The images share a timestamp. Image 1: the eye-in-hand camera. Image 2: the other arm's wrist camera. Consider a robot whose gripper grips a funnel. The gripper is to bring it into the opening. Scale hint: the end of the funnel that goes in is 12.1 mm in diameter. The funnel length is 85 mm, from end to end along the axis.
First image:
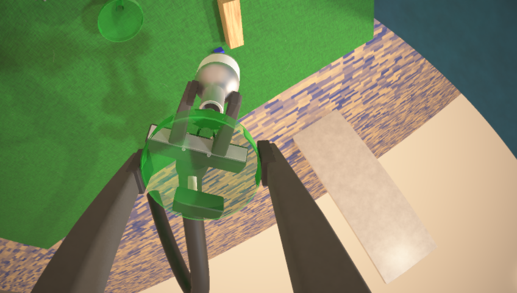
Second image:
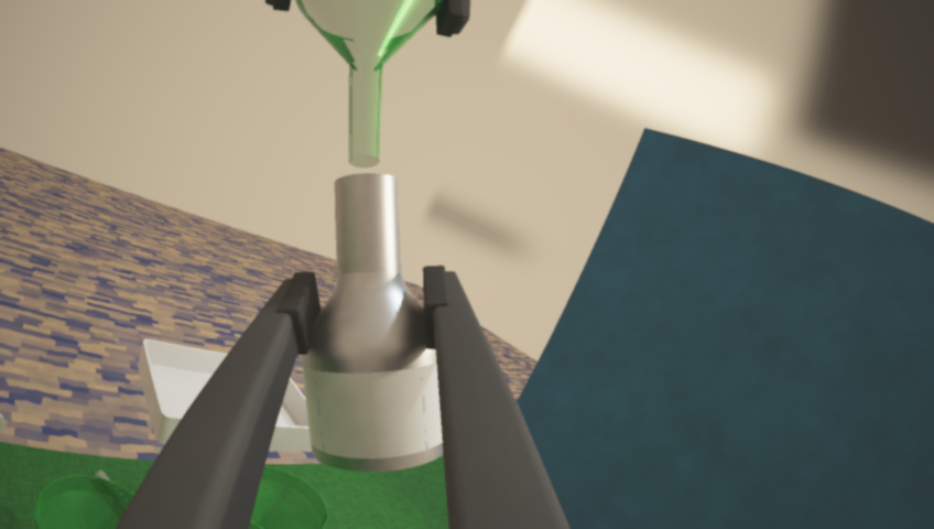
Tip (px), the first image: (209, 114)
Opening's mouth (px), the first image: (210, 111)
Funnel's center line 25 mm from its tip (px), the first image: (207, 126)
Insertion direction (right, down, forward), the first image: [-0.04, -0.61, 0.79]
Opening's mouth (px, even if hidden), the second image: (366, 180)
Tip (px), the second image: (364, 161)
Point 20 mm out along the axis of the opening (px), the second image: (365, 118)
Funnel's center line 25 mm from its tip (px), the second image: (365, 95)
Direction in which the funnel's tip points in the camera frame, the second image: [0.07, 0.97, -0.24]
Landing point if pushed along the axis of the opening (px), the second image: (364, 181)
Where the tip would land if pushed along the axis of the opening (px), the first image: (210, 109)
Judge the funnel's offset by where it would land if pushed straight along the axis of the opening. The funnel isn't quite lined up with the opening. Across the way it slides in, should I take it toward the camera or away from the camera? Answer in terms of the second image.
toward
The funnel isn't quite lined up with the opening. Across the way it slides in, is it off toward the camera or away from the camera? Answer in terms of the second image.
away
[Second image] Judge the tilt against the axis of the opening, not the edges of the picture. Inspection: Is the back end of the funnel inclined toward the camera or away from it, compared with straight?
The back end is inclined 12° away from the camera.
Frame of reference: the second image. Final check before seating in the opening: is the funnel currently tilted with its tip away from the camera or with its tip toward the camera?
It is tilted with its tip 12° toward the camera.
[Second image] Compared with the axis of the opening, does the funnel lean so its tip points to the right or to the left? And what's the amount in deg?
Left, 1°
